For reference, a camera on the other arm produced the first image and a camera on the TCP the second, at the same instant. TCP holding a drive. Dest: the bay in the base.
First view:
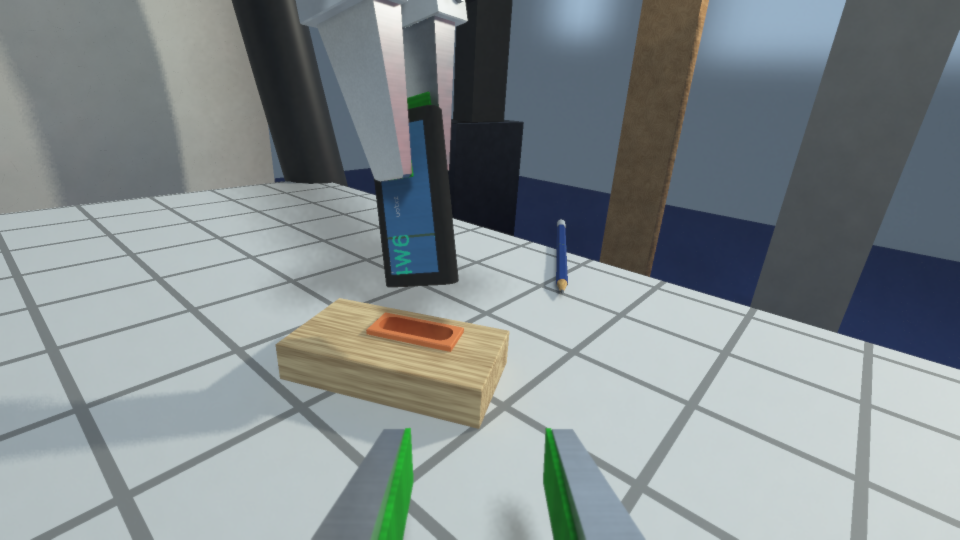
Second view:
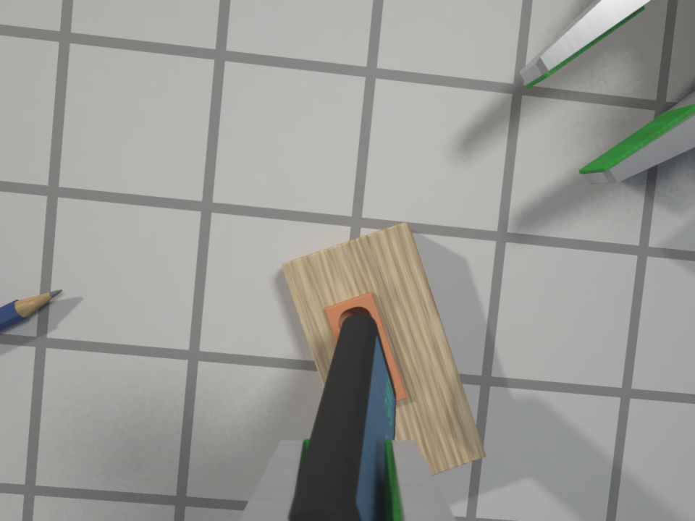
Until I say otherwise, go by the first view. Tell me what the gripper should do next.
Swing the drive's back end 6.3° to the right and 18.1° nearer to the camera, pivoting on its tip. Twist it 4.0° anticlockwise, as seen from its back end. Move the drive 2 mm to the left and 1 mm further from the camera. Then guide it straight in.
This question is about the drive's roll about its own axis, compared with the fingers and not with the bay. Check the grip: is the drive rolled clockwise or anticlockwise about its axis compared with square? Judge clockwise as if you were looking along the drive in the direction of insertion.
Anticlockwise
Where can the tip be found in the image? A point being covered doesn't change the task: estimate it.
(422, 284)
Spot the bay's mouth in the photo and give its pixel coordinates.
(415, 328)
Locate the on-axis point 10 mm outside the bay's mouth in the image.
(415, 305)
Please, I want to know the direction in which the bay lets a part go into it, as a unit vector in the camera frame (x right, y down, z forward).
[-0.05, 0.93, 0.37]
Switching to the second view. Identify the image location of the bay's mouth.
(366, 353)
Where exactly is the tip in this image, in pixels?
(369, 361)
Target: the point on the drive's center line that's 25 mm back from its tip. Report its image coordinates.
(361, 418)
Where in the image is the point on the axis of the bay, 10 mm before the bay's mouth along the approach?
(369, 361)
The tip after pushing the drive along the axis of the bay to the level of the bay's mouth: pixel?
(364, 346)
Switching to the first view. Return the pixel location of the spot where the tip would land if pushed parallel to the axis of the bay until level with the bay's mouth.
(421, 329)
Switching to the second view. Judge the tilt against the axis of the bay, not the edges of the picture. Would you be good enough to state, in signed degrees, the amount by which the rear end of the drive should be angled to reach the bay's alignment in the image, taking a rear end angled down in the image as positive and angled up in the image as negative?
-16.7°
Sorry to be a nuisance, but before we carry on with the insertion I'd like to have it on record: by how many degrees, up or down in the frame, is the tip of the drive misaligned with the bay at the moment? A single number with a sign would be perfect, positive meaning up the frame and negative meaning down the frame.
+16.7°
